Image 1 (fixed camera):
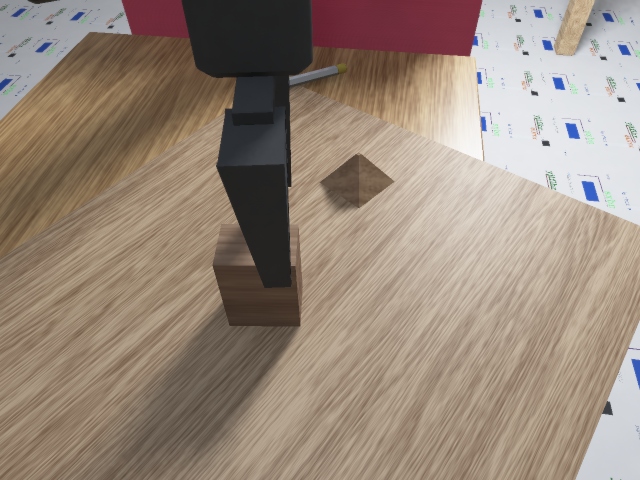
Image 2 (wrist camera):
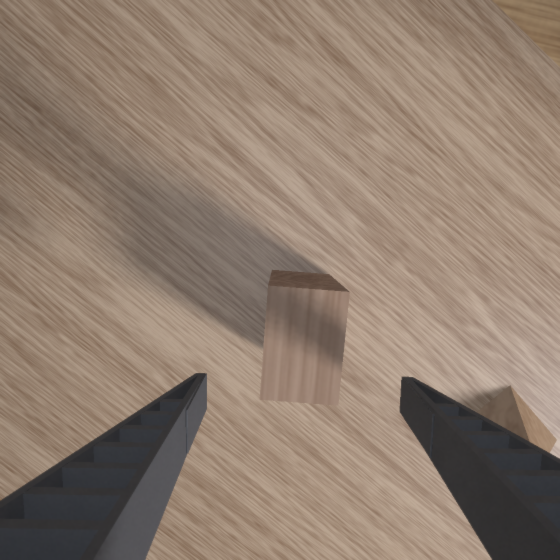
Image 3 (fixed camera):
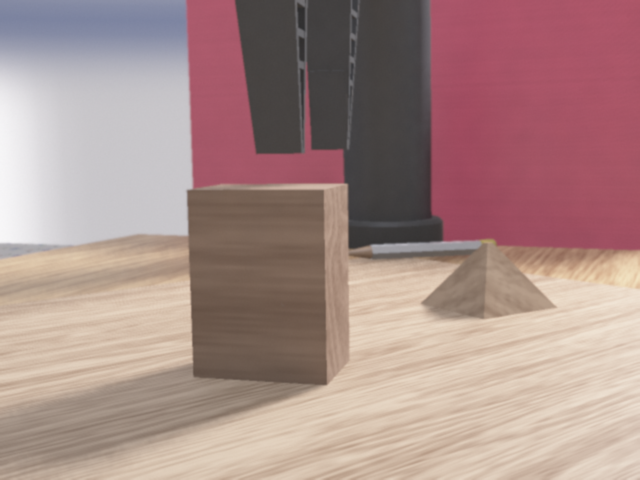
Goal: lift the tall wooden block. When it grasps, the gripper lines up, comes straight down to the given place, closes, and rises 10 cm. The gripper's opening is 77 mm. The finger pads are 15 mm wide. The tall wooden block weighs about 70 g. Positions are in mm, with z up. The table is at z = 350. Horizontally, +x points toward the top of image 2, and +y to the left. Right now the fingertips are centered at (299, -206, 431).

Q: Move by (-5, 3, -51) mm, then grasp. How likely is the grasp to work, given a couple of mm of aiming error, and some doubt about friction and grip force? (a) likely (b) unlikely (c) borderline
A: a

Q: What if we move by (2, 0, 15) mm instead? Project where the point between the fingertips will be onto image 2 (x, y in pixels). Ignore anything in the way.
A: (306, 404)

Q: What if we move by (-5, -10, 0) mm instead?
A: (329, 403)
